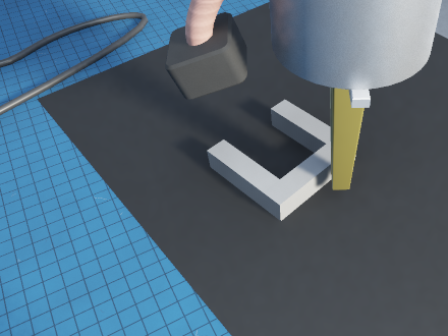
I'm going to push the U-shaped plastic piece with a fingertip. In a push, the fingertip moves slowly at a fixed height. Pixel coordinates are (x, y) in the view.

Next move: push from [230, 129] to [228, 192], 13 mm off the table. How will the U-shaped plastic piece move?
It slides, and turns counterclockwise by about 40° (seen from above).
